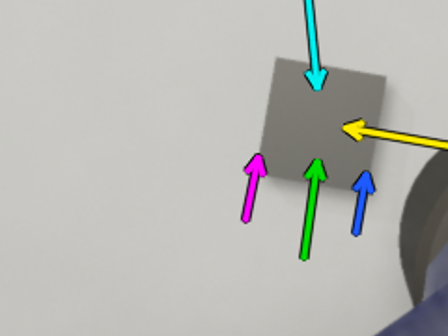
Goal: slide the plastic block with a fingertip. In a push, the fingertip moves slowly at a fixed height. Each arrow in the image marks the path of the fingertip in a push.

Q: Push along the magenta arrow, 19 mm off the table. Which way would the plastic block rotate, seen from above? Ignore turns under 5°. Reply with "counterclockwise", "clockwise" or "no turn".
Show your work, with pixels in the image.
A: The push goes from [245, 219] to [258, 157].
In the image, it goes mostly up.
The center of mass is at [321, 123].
The push's line passes left of the center of mass.
Pushing up, left of the center of mass, turns it clockwise.
Answer: clockwise
